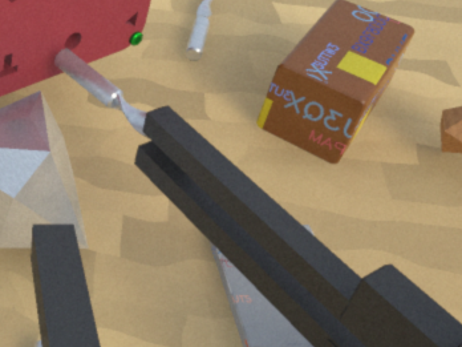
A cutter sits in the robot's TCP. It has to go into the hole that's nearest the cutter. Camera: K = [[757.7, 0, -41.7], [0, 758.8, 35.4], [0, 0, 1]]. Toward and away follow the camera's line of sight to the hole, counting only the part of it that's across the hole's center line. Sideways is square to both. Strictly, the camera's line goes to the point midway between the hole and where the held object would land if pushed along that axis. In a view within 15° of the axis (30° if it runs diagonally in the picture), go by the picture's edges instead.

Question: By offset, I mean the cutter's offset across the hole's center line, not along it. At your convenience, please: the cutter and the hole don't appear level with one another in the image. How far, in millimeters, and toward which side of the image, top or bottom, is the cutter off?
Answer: Toward the bottom, 8.0 mm
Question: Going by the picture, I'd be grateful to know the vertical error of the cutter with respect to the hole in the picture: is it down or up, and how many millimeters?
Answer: Down, 8.0 mm
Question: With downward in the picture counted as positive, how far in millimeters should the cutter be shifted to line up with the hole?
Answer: -8.0 mm
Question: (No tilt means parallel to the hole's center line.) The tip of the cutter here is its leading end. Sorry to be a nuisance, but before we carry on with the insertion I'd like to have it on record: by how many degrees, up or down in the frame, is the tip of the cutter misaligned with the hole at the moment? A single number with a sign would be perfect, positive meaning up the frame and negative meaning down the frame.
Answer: -3°
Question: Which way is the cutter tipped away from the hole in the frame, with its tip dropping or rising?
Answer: dropping
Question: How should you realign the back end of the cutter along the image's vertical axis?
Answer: Tilt it down
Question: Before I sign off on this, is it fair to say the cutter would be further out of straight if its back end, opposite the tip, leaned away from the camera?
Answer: Yes
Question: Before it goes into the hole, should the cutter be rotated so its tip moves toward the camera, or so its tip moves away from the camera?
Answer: It should be rotated so its tip moves away from the camera.
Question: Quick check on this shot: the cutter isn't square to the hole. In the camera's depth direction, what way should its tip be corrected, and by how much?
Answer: Away from the camera, 3°
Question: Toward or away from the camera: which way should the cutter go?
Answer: Away from the camera
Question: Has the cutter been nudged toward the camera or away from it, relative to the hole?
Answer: Toward it
